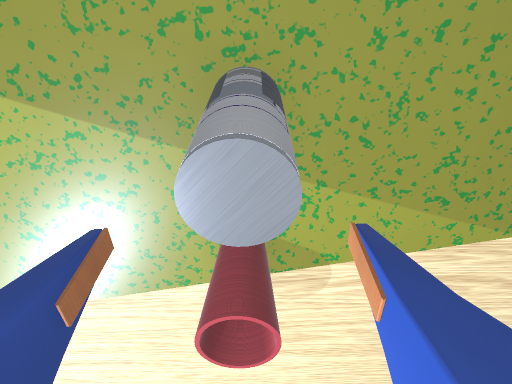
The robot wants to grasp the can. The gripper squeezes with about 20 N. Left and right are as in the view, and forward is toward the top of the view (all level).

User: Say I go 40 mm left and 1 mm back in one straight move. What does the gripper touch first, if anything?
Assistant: Nothing
